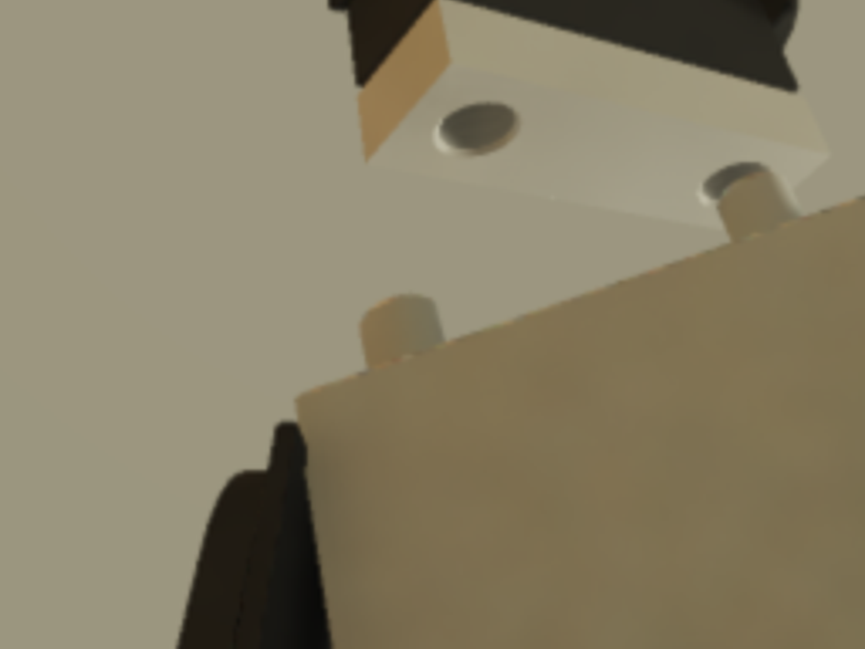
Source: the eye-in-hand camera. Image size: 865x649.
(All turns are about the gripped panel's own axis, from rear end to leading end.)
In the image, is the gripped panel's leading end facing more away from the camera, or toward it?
away
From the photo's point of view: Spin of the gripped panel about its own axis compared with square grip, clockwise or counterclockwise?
clockwise
